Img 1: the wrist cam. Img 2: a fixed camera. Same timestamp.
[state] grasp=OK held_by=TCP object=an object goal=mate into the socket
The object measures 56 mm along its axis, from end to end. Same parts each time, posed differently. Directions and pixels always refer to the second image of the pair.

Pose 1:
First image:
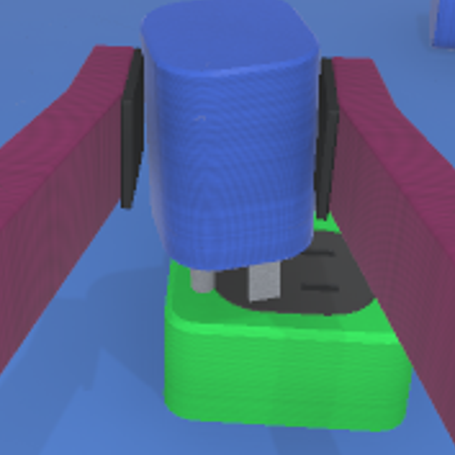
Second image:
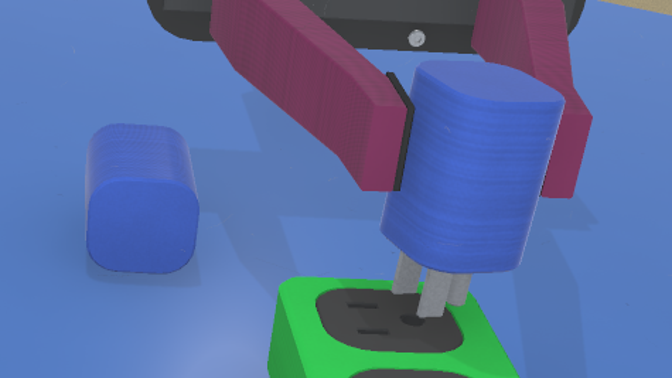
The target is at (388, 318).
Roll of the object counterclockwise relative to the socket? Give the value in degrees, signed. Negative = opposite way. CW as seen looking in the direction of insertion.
16
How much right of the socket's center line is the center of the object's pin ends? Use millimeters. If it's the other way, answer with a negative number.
9.9

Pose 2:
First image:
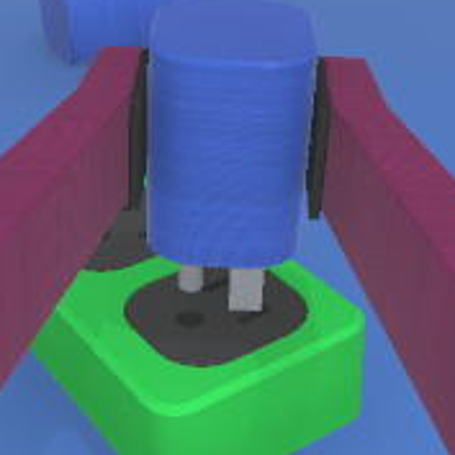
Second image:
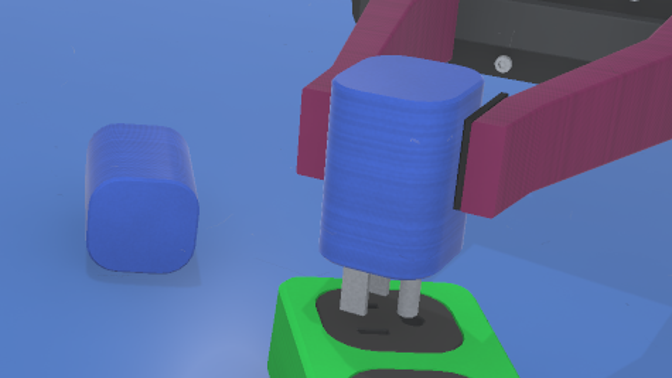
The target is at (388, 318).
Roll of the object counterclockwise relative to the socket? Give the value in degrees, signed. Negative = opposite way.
-37
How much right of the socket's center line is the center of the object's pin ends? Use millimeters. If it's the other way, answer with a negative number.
-1.5

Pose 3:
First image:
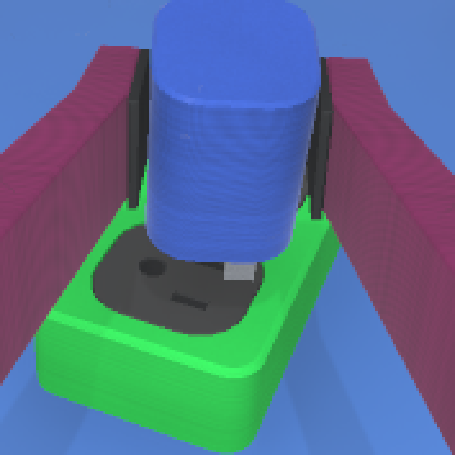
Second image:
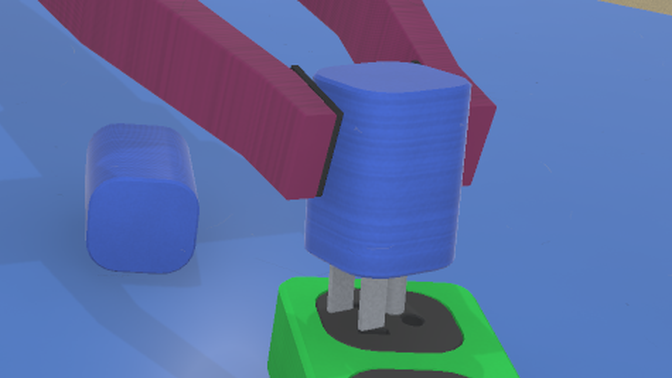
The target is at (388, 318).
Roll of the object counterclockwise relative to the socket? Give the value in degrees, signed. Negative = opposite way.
22
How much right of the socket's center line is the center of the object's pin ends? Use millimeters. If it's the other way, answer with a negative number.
-3.7
